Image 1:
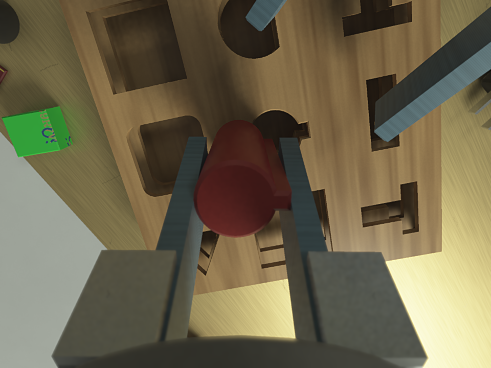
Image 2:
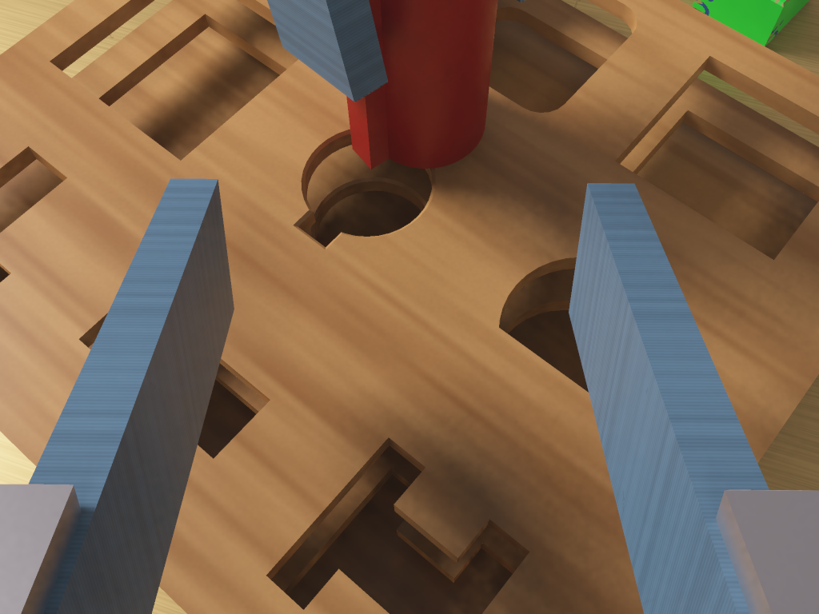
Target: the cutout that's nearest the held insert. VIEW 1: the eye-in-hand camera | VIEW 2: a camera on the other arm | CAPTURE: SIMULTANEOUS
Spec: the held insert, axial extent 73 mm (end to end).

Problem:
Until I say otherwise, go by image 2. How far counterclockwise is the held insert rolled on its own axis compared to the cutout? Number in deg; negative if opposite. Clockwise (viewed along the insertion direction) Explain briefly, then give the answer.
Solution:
Across its tip, its midline runs from [374, 154] to [474, 92]
Matched to the cutout, that would run from [384, 163] to [465, 85]
So it's rolled about 12° clockwise
=> -12

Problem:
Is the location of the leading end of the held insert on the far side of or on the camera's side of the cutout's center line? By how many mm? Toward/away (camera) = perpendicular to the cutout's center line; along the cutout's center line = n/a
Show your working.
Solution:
Image 2: tip at [425, 123], cutout at [368, 180]
Image 1: tip at [239, 144], cutout at [274, 136]
Let g be the gap along the axis, d the offset away from image 2's camera, and s the offset to the right in image 2
s ≈ 12.1 mm
In image 2 it looks 10.6 mm out along the axis: 0.58 g + 0.82 d - 0.05 s = 10.6
In image 1 it looks -17.8 mm across the axis (right is positive): -0.87 d - 0.49 s = -17.8
Solving: g = 0.0 mm, d = 13.6 mm
=> 13.6 mm to the far side

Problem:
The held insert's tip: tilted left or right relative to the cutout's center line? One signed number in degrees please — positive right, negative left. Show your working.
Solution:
Tip at [425, 123]
30 mm back along its center line: [426, 15]
If it were straight, that would be at [426, 15]
The difference has a component of 0.0 px right
At about 5.66 px/mm, that's 0.0 / 5.66 = 0.0 mm
Its tail end leans asin(0.0 / 30) = 0° that way
=> 0

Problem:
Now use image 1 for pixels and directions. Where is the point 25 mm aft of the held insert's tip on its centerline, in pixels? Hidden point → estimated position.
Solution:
[238, 157]

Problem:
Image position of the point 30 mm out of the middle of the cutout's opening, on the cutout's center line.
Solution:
[281, 151]

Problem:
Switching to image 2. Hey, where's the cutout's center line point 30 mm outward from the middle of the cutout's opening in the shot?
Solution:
[359, 77]

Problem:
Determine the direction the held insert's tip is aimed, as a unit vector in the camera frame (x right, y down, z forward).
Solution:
[0.01, 0.45, 0.89]

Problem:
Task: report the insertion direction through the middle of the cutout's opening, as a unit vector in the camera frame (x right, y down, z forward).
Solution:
[0.01, 0.45, 0.89]

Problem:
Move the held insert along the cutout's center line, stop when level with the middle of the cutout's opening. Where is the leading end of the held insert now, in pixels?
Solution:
[425, 123]

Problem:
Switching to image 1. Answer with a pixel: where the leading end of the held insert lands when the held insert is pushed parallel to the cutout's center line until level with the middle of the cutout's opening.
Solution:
[239, 144]
